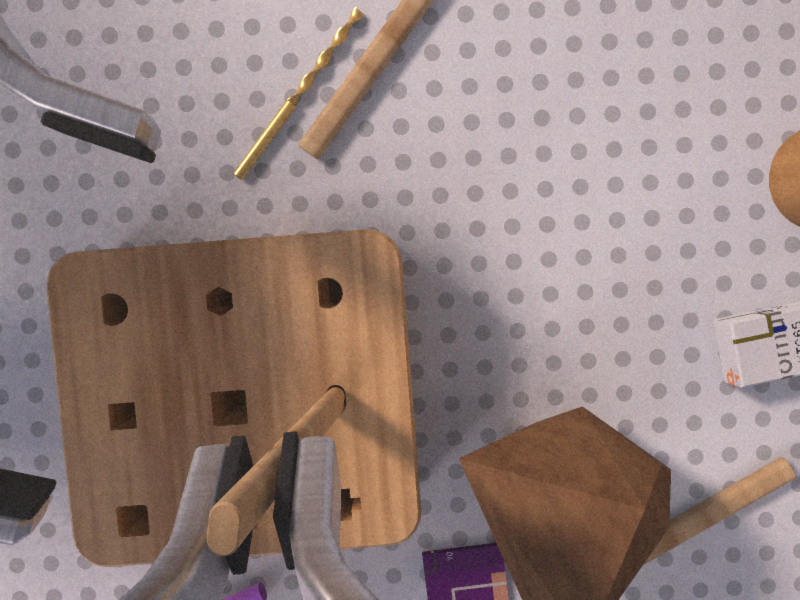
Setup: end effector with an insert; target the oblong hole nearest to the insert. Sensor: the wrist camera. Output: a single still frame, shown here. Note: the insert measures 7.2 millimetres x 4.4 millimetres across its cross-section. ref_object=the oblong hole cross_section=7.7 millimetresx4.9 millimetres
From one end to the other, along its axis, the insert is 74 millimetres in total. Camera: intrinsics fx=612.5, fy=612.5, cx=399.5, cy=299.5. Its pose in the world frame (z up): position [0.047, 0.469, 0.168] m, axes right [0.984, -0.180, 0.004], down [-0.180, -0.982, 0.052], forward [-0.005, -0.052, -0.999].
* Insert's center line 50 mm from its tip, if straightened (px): [305, 466]
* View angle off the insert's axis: 17 degrees

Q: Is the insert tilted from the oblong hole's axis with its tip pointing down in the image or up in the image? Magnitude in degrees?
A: 0 degrees

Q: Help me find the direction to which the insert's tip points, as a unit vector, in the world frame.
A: [0.10, -0.01, -1.00]

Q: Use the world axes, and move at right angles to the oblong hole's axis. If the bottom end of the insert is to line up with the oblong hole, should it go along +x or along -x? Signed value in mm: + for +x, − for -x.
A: 0
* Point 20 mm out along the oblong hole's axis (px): [327, 419]

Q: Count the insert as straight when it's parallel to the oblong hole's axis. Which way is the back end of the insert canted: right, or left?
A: It's canted left.

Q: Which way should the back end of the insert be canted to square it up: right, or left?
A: It should be canted right.

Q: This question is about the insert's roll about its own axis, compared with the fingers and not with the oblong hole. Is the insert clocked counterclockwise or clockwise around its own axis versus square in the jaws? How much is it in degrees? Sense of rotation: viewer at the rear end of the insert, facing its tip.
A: Clockwise, 12 degrees
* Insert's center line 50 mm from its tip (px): [276, 468]
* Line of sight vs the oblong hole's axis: 13 degrees
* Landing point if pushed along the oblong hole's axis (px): [336, 400]

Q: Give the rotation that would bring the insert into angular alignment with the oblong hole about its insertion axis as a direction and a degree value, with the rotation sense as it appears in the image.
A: anticlockwise 12 deg

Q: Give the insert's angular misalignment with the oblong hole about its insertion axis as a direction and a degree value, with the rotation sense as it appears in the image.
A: clockwise 12 deg

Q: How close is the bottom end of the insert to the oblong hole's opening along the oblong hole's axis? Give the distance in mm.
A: Unclear when looking along the axis: about 0 to 16 mm. A look from the side would settle it.

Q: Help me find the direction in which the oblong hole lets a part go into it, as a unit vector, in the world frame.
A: [0.00, 0.00, -1.00]
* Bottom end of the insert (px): [335, 401]
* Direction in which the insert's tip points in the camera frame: [0.09, -0.06, 0.99]
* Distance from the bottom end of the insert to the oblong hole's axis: 0 mm
